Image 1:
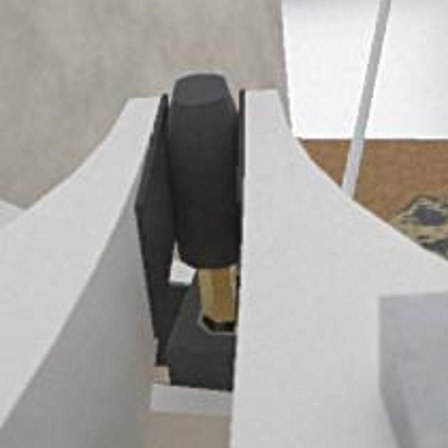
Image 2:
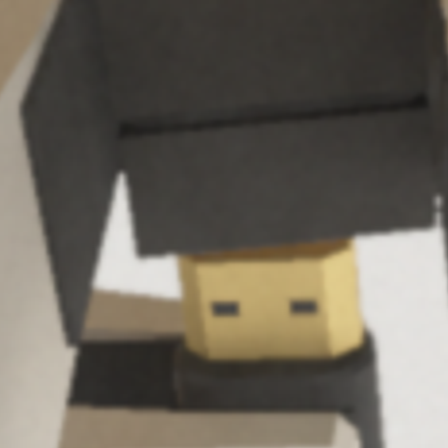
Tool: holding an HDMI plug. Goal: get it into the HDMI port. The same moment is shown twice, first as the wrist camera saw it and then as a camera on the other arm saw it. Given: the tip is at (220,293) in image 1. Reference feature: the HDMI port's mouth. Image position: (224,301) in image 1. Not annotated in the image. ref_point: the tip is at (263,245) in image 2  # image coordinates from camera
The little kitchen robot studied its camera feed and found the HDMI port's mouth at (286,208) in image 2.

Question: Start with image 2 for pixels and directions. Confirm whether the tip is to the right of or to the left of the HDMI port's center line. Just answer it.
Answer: left
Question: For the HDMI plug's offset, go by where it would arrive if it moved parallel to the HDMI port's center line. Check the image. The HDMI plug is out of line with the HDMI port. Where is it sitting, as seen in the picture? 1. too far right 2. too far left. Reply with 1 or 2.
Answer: 2
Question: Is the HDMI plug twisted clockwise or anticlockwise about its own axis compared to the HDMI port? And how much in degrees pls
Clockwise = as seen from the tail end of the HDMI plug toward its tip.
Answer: anticlockwise, 9°
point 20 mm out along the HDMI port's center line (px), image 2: (309,426)
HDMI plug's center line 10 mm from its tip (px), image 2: (275,355)
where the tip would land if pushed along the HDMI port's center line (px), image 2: (259,211)
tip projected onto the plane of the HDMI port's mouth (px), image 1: (222,310)
